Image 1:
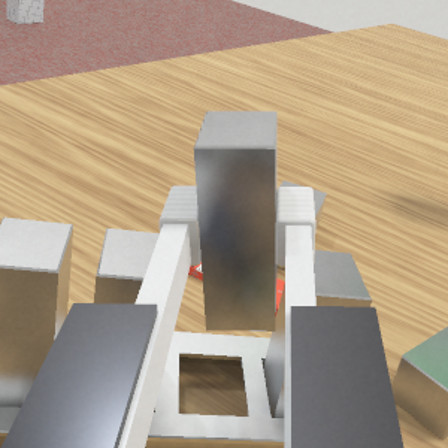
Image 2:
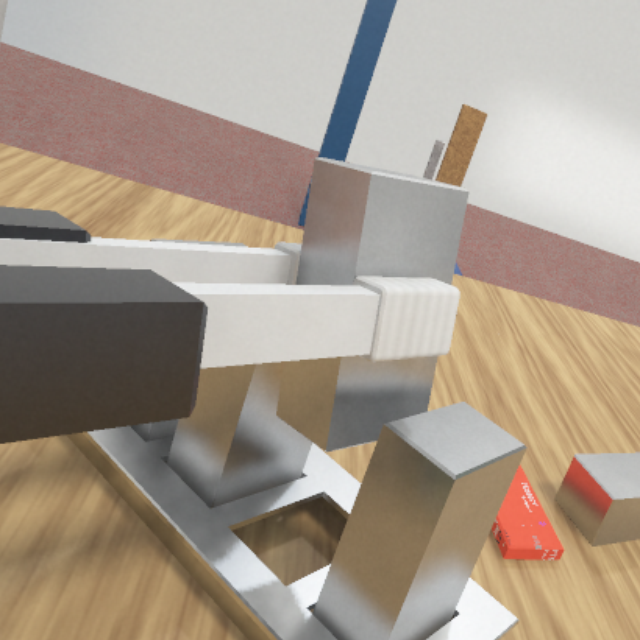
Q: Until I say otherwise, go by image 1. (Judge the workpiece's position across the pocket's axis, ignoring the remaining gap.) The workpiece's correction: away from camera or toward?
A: Away from the camera.
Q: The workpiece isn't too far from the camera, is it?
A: No, it isn't.
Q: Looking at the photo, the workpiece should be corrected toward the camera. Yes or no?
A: No
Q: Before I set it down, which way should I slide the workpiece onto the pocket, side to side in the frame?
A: Left
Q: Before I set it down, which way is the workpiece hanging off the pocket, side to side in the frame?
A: Right
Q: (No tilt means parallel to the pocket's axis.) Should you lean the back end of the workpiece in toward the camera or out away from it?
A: away
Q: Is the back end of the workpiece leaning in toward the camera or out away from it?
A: toward
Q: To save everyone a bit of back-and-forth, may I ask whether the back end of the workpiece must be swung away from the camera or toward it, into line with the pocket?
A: Away
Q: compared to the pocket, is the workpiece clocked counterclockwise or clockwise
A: clockwise
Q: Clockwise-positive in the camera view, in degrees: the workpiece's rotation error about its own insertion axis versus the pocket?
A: 9°
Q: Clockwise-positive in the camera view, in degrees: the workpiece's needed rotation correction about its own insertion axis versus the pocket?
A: -9°
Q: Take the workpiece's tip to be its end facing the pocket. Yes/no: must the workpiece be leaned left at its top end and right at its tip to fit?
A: no
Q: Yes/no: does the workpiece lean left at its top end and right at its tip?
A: yes
